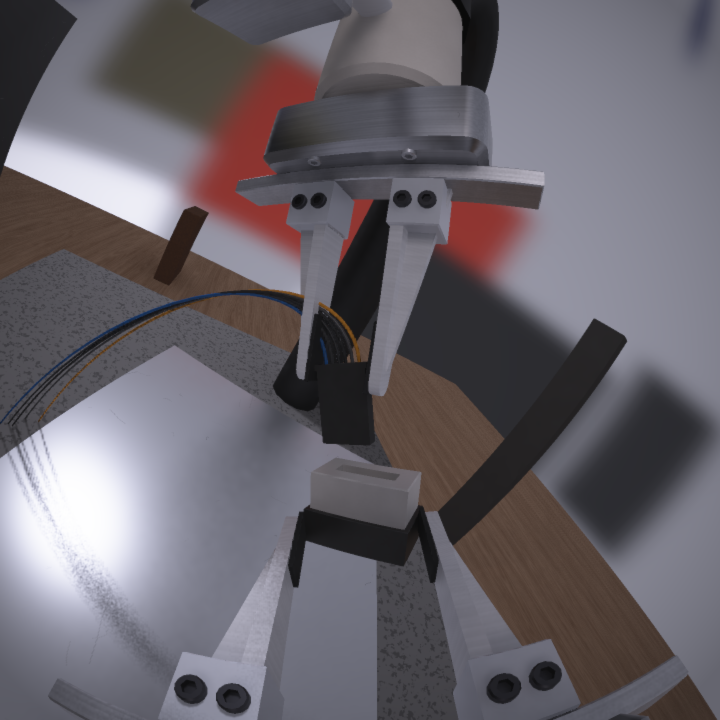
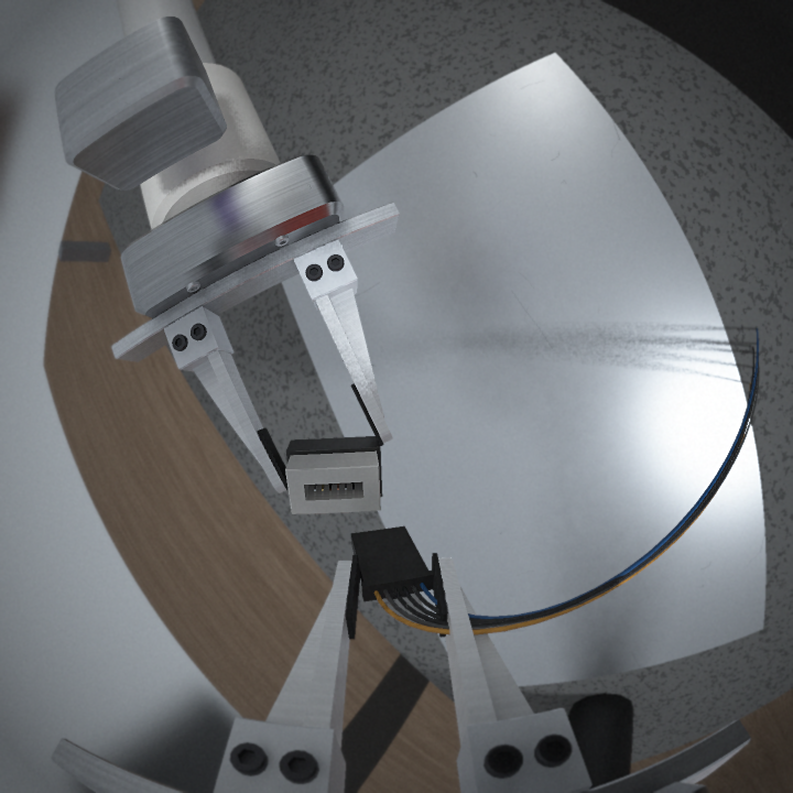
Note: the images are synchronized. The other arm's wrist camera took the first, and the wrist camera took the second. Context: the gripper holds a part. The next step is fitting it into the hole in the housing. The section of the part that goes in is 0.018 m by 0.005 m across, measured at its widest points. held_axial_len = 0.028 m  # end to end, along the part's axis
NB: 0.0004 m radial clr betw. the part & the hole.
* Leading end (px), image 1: [348, 443]
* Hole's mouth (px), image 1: [367, 472]
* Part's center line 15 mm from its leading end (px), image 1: [345, 401]
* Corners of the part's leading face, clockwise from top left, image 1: [322, 443], [329, 440], [375, 441], [370, 445]
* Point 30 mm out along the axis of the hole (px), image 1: [373, 372]
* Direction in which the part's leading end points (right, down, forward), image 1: [0.07, 1.00, 0.01]
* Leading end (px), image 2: [378, 535]
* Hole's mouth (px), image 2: [333, 491]
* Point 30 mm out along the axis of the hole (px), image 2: [330, 546]
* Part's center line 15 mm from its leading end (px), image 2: [388, 561]
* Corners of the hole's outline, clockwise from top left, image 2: [303, 484], [362, 482], [363, 497], [305, 500]
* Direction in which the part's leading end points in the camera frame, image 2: [-0.24, -0.19, 0.95]
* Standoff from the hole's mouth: 3.5 mm
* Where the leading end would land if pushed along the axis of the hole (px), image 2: [377, 530]
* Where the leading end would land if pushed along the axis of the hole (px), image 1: [348, 452]

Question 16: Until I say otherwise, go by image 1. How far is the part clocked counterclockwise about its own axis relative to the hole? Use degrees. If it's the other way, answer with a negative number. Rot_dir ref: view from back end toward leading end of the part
0.0

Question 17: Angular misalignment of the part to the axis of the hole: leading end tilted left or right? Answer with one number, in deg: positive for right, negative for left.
7.4

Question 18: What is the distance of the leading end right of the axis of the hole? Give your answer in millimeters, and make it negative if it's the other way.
-6.6

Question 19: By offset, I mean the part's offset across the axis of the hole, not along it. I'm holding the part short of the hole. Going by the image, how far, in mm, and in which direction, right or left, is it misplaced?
6.6 mm, left

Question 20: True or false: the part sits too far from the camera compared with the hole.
True

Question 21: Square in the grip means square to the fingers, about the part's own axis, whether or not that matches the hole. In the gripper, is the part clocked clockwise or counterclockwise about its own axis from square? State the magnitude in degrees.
0.4° counterclockwise
